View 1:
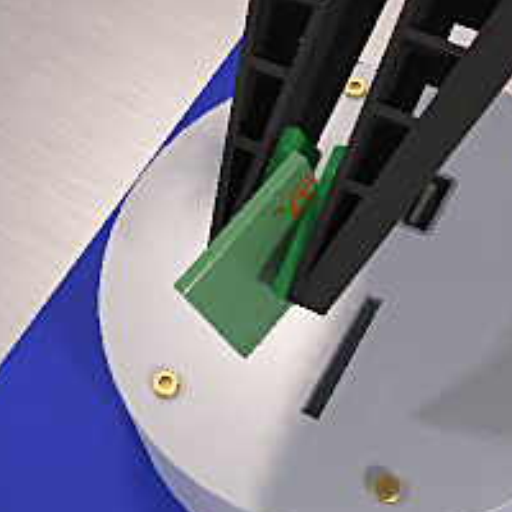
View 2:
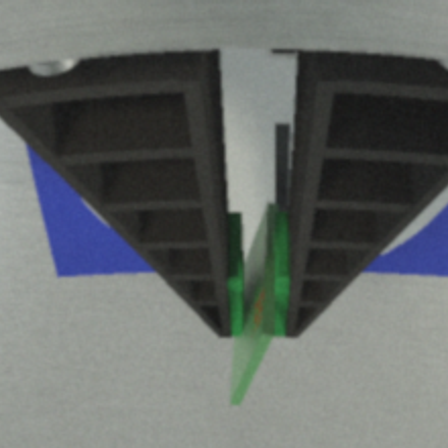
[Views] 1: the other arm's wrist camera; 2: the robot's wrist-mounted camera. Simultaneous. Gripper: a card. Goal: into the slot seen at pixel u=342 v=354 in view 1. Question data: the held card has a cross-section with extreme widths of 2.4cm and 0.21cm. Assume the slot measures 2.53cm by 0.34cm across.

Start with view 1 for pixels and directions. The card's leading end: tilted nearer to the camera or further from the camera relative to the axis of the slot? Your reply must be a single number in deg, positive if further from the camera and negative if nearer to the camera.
10

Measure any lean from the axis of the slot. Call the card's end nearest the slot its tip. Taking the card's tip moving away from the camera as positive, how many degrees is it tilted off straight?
10°

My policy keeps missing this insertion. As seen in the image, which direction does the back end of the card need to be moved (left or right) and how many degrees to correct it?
Right, 9 degrees

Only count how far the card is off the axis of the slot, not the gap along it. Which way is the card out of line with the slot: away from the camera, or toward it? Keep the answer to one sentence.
It is out of line toward the camera.

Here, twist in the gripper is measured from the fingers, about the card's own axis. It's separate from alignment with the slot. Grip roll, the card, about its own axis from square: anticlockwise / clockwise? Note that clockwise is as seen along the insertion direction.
Clockwise

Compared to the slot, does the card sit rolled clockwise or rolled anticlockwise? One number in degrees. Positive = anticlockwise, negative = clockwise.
-15

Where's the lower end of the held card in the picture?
[292, 297]

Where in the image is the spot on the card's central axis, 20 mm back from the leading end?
[261, 252]

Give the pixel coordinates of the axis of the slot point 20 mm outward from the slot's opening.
[337, 296]

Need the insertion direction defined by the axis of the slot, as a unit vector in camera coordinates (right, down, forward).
[0.05, 0.59, 0.81]

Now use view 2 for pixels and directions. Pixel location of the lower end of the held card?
[257, 243]

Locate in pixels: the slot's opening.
[282, 173]

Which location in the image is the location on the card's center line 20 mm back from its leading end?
[252, 319]

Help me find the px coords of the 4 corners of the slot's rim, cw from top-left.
[275, 123], [291, 123], [288, 219], [274, 219]

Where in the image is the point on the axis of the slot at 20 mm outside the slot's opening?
[284, 216]

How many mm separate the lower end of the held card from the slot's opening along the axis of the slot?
23.1 mm

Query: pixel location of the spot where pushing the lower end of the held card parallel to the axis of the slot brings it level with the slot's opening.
[258, 190]

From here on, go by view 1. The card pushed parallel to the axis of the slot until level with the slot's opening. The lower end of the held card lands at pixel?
[302, 363]
